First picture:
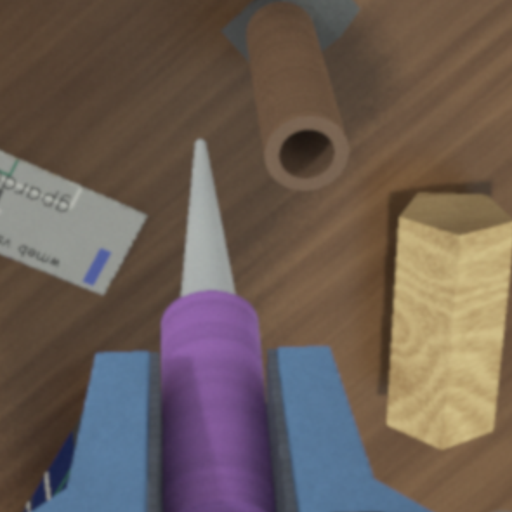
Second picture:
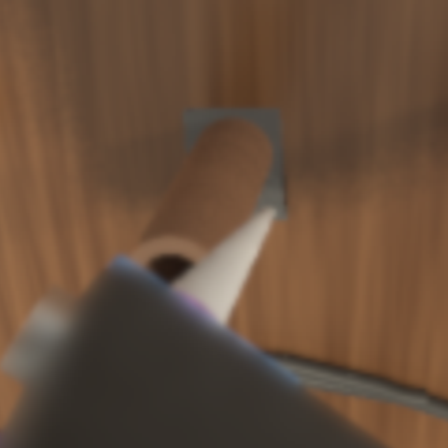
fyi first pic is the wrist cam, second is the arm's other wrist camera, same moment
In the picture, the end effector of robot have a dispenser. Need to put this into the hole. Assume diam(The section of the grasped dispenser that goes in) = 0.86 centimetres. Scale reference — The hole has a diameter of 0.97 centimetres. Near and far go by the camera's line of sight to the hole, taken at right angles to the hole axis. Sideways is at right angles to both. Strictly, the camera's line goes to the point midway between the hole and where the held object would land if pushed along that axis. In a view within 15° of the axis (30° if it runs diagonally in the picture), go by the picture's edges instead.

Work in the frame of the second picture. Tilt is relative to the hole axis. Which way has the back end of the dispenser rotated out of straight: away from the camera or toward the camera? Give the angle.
Toward the camera, 2.1°

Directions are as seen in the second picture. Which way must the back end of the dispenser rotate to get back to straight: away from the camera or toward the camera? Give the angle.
Away from the camera, 2.1°

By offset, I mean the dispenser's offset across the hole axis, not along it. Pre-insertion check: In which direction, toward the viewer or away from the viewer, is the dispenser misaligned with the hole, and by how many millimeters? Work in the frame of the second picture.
Toward the viewer, 17 mm

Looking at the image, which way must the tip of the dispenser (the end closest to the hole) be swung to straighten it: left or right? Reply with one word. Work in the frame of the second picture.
left

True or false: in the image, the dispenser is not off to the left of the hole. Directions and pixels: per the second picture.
True

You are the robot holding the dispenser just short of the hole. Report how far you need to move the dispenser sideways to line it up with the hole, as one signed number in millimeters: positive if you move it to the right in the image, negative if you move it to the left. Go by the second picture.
-9 mm
